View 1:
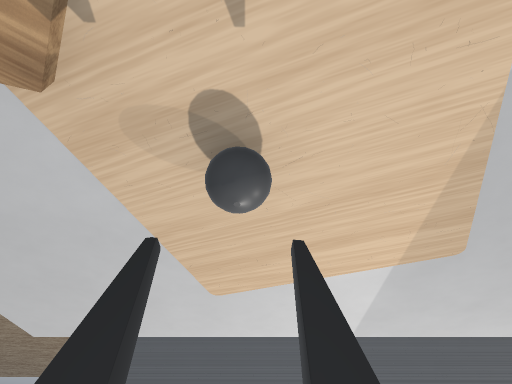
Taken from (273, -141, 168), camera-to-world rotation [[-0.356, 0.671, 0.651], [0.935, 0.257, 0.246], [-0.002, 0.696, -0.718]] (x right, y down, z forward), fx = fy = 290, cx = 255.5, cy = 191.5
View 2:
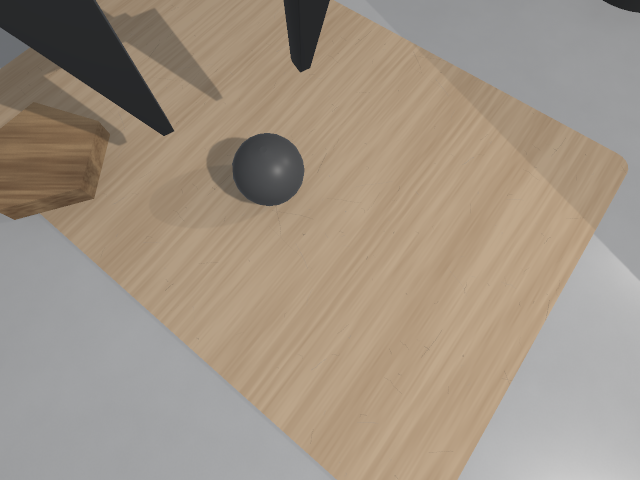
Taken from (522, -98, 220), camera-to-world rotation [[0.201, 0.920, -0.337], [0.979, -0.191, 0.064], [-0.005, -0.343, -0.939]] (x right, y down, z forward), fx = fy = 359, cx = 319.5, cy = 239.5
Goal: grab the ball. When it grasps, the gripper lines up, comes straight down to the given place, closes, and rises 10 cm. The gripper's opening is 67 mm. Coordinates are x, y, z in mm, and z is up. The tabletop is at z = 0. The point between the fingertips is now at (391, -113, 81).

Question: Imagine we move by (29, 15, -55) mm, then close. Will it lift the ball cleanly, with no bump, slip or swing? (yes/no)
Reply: no
